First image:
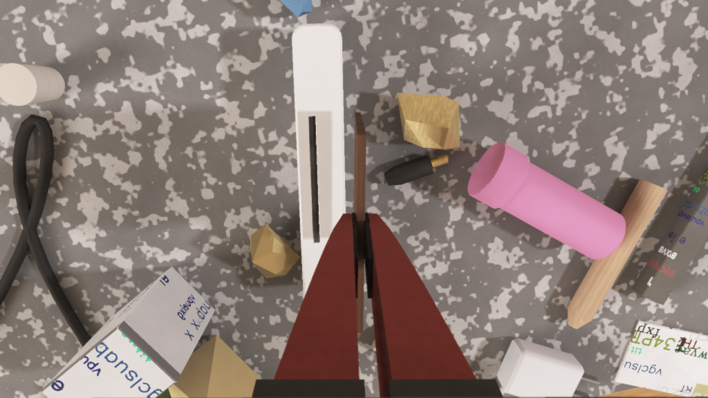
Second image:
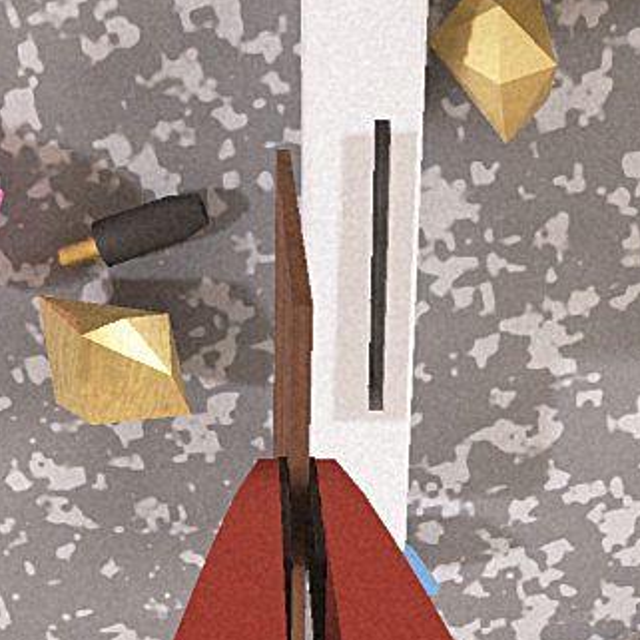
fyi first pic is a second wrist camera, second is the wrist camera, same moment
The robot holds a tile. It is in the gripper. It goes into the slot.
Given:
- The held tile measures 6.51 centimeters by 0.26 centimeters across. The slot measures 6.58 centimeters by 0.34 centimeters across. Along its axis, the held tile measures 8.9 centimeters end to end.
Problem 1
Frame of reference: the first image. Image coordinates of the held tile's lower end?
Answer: (356,180)
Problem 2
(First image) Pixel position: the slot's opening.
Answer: (314,181)
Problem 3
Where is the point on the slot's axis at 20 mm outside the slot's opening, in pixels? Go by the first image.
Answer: (312,190)
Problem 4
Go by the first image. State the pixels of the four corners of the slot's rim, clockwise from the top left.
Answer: (308,116), (315,116), (319,242), (313,242)
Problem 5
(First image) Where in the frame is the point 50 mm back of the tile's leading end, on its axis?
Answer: (358,206)
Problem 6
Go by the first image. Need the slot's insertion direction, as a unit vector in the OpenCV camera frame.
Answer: [-0.02, -0.24, 0.97]
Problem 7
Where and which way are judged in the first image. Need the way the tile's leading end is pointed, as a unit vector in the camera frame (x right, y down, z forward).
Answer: [0.00, -0.24, 0.97]
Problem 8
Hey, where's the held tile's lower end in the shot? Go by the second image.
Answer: (280,305)
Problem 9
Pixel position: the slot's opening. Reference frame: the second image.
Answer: (378,274)
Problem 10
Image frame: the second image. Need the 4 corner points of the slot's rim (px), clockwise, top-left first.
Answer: (374,119), (391,119), (382,411), (367,411)
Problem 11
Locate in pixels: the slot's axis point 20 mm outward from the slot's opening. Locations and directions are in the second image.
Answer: (387,306)
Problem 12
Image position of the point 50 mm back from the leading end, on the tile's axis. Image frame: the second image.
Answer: (288,408)
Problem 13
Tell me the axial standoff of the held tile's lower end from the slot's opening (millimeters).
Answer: 11 mm
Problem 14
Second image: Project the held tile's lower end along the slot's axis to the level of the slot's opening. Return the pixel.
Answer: (280,287)
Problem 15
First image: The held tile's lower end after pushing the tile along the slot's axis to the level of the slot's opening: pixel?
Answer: (356,175)
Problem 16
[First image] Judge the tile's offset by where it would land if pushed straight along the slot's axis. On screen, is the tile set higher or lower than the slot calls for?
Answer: higher
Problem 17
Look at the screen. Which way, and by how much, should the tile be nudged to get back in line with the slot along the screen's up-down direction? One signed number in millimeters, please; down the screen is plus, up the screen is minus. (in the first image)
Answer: +3 mm
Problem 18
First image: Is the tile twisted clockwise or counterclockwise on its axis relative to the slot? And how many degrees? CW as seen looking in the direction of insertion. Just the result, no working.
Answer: Clockwise, 1°
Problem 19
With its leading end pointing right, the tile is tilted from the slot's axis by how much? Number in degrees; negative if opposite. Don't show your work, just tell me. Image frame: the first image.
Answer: 1
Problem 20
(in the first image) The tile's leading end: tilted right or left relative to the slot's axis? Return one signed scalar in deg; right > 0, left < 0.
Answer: 1
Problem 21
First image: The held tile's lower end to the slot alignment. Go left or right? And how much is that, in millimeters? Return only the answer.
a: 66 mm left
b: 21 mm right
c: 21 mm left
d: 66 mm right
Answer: c
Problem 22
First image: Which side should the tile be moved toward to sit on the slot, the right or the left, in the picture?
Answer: left
